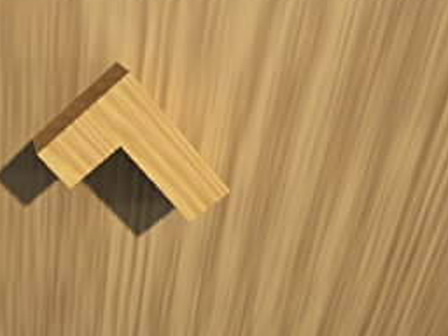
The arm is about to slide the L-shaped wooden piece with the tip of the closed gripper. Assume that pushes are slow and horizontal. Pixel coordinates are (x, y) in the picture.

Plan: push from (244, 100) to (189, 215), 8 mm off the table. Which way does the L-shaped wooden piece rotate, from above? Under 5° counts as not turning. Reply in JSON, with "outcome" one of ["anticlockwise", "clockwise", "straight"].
{"outcome": "clockwise"}
